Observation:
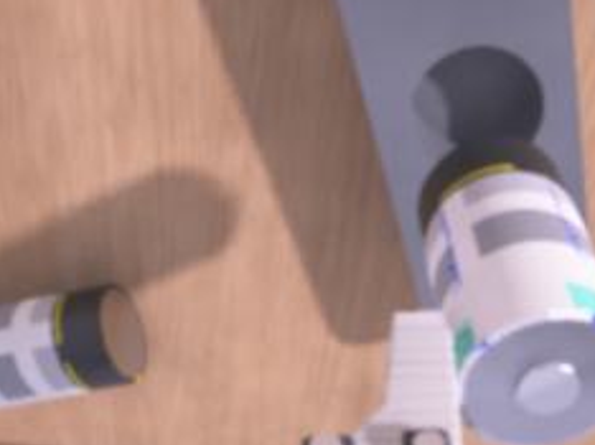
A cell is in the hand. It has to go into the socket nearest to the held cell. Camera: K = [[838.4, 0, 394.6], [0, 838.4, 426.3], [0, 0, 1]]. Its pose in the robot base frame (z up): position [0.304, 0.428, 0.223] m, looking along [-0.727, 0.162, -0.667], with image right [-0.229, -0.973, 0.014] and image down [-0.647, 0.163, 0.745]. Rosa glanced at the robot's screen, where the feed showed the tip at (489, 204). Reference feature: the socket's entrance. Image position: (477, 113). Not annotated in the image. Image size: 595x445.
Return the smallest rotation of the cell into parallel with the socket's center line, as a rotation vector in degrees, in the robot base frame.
[-5, -2, 0]
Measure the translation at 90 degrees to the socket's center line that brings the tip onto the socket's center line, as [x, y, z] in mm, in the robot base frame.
[3.2, -0.4, 0.0]
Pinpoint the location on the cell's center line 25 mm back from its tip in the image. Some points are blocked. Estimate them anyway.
(509, 267)
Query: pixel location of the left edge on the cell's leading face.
(418, 221)
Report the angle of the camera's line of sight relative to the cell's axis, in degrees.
32
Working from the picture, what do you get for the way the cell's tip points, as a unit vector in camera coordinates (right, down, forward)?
[-0.09, -0.71, 0.70]
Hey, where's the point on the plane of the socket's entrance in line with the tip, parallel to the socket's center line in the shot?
(477, 125)
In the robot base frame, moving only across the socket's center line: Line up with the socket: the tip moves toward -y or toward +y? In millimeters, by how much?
0.4 mm -y
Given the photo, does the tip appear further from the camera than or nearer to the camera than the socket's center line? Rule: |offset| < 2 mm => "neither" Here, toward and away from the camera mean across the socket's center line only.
further
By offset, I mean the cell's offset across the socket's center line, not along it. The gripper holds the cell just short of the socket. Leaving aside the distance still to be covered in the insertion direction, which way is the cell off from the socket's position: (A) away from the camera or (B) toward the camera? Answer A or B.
A
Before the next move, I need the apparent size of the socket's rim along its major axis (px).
137
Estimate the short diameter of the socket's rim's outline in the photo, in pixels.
124
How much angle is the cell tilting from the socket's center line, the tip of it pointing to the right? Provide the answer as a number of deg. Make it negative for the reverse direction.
-5
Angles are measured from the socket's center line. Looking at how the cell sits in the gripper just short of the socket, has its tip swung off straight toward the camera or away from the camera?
Its tip has swung 2° away from the camera.
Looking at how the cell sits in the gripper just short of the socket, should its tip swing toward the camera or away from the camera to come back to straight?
Its tip should swing 2° toward the camera.
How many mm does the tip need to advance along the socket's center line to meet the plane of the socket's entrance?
35.3 mm
